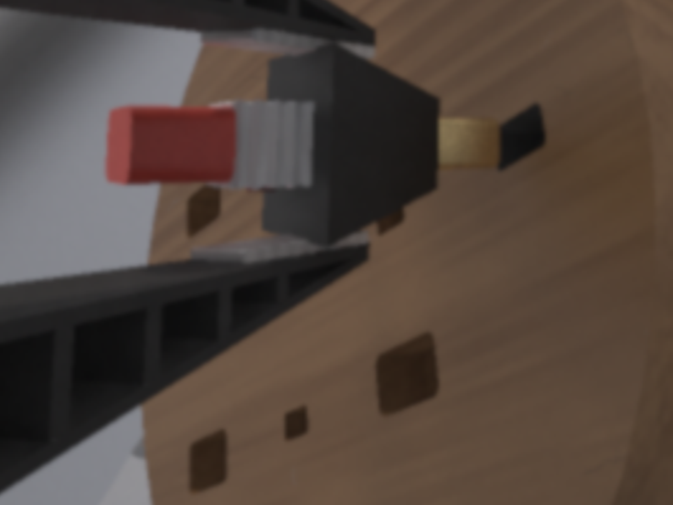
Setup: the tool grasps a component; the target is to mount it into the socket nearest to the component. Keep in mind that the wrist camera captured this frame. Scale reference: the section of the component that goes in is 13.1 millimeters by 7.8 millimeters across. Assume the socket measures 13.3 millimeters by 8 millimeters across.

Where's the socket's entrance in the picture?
x=518, y=137
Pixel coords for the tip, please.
x=481, y=143
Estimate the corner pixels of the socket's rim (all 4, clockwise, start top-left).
x=490, y=130, x=539, y=99, x=547, y=144, x=497, y=174
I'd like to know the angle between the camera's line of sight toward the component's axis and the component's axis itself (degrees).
64.6 degrees
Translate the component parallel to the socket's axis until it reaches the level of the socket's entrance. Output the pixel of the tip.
x=518, y=147
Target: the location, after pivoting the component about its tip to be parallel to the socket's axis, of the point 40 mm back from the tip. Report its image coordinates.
x=212, y=112
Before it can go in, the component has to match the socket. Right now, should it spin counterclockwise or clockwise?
counterclockwise
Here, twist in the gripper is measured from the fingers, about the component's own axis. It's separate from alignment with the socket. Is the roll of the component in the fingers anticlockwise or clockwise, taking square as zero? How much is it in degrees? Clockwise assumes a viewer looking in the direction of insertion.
0.0 degrees
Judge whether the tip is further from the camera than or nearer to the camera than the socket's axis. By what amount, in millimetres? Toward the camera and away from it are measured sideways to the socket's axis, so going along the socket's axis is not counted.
Nearer, 0.4 mm
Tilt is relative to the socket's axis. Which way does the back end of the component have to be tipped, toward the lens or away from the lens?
Toward the lens
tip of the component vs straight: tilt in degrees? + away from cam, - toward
-10.2°
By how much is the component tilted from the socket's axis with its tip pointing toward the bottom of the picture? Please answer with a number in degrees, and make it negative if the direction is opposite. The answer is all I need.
-6.5
